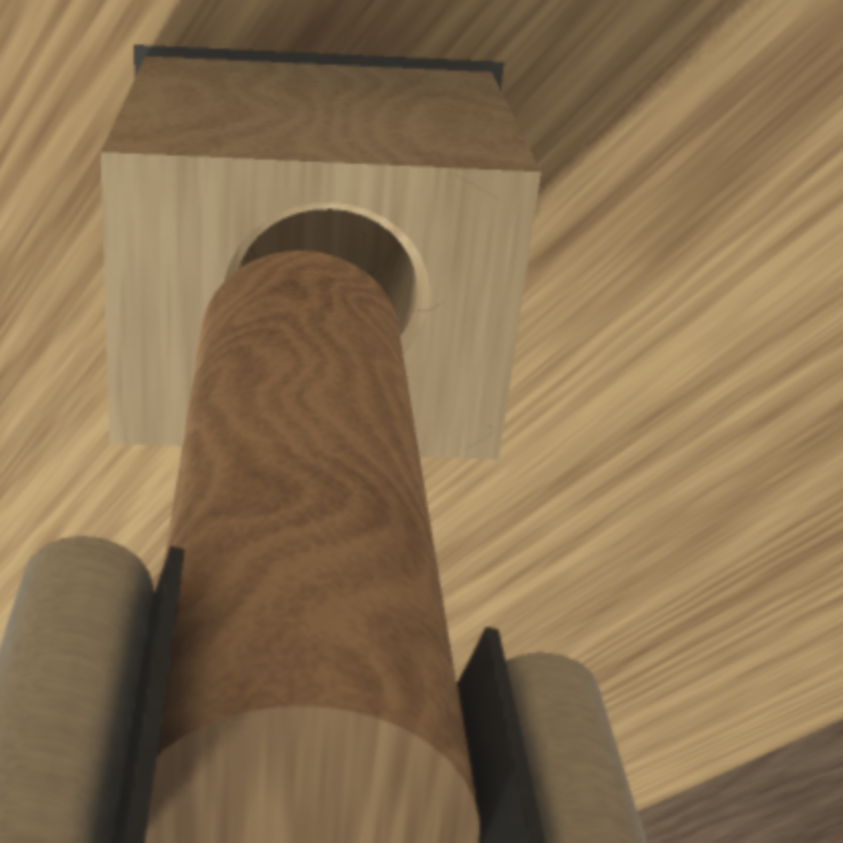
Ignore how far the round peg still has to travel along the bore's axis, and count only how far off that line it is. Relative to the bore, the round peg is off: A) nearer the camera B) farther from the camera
A

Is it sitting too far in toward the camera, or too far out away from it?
Too far in toward the camera

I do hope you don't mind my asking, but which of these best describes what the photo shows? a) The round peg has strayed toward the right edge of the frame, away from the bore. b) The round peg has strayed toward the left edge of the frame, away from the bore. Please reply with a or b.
b

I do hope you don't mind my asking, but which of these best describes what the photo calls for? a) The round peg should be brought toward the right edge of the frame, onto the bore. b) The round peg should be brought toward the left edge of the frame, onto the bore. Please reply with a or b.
a
